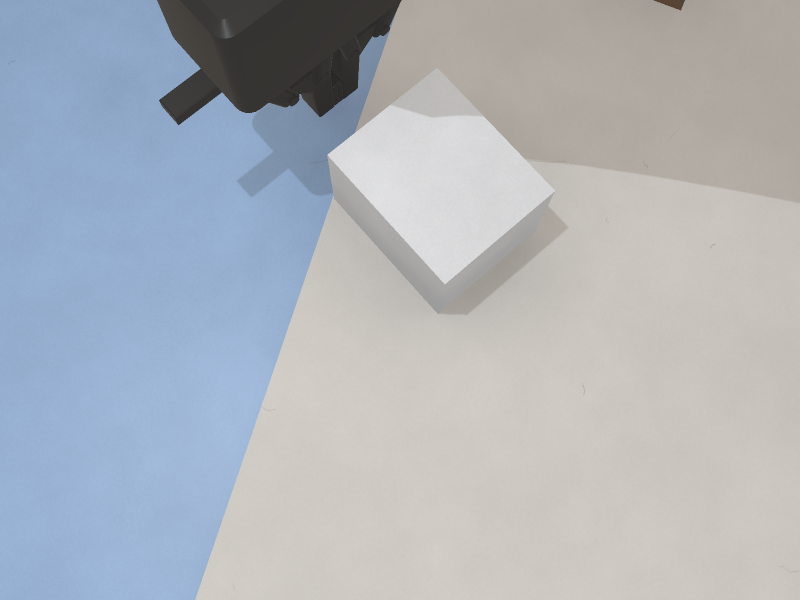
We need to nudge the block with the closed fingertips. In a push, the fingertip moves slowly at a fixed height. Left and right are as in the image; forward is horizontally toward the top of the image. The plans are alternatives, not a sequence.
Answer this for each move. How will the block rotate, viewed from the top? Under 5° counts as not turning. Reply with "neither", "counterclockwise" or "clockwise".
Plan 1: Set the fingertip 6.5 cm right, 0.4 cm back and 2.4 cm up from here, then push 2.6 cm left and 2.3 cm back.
counterclockwise
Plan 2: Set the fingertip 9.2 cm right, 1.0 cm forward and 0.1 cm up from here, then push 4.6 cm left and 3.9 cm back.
counterclockwise
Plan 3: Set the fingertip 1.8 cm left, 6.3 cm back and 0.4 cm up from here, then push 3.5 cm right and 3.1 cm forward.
clockwise
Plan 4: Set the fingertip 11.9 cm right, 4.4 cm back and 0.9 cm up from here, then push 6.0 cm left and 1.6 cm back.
clockwise
